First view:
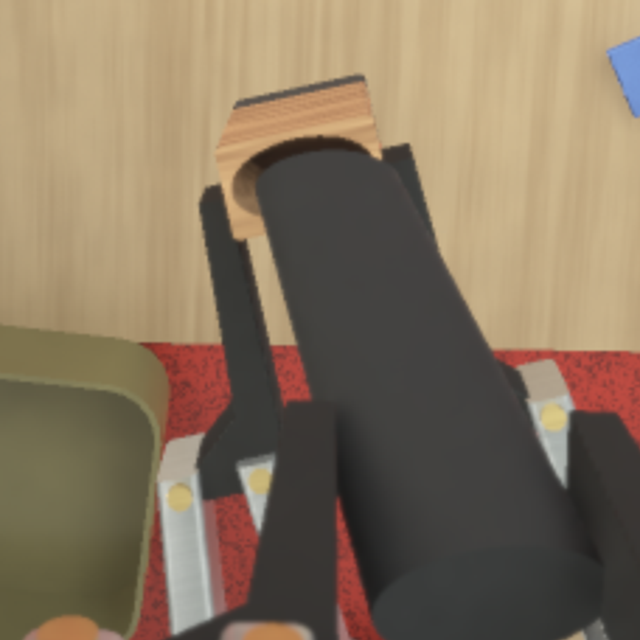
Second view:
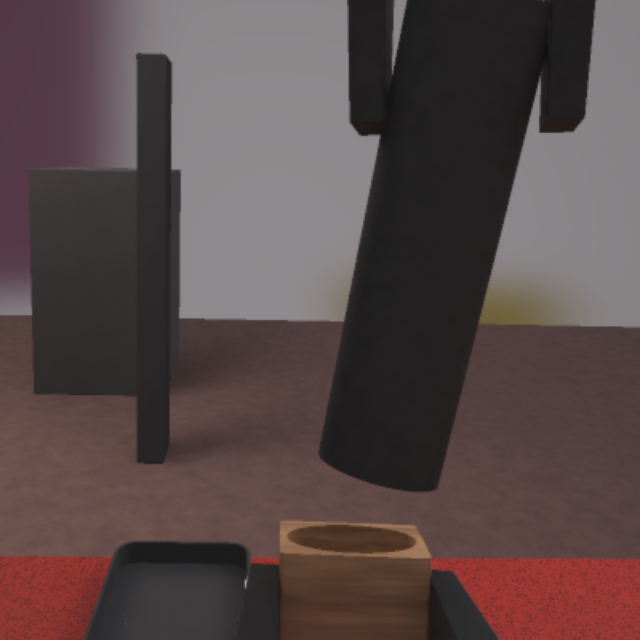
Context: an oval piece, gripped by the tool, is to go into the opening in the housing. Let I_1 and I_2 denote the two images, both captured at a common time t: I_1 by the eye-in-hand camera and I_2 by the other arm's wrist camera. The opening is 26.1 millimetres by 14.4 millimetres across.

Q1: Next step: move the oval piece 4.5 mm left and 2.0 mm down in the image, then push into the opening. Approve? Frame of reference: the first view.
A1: No. Swing the oval piece's back end 10° left and 12° up in the image, pivoting on its leading end. Twist it 14° counterclockwise, as seen from its back end. Then make that move, and push it straight in.
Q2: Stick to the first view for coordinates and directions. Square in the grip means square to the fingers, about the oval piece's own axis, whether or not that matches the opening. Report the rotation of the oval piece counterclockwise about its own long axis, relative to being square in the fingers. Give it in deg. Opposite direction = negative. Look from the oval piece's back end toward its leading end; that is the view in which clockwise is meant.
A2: -1
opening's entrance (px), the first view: (303, 177)
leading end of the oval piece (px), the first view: (328, 186)
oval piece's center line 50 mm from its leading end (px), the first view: (398, 361)
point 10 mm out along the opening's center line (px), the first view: (301, 191)
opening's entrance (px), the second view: (351, 538)
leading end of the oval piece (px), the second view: (377, 468)
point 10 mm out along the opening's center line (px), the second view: (353, 488)
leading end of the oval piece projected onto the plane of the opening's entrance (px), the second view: (374, 537)
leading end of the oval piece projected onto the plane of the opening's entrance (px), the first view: (328, 166)
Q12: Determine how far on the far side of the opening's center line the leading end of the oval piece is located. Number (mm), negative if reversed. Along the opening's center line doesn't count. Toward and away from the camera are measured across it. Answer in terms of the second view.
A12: 1.6
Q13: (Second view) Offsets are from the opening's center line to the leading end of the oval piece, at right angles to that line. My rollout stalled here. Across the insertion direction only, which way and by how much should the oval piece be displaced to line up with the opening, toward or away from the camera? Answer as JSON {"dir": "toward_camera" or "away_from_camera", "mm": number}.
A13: {"dir": "toward_camera", "mm": 1.6}
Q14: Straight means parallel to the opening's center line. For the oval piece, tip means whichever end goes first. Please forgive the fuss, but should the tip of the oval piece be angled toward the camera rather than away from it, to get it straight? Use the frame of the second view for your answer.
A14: Yes
